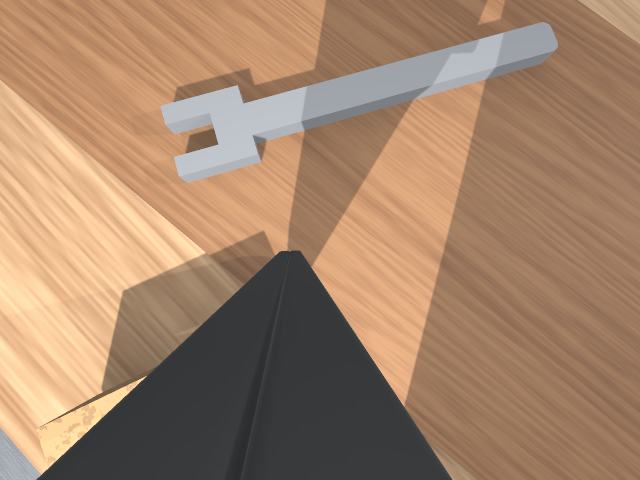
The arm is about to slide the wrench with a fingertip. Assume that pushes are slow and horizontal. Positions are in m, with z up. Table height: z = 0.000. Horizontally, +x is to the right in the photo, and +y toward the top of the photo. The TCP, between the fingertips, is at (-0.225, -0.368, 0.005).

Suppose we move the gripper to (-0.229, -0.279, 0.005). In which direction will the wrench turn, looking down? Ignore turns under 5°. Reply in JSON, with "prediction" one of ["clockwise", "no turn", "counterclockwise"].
{"prediction": "clockwise"}

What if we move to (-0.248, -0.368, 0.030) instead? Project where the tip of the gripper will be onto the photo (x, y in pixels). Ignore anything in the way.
(224, 266)
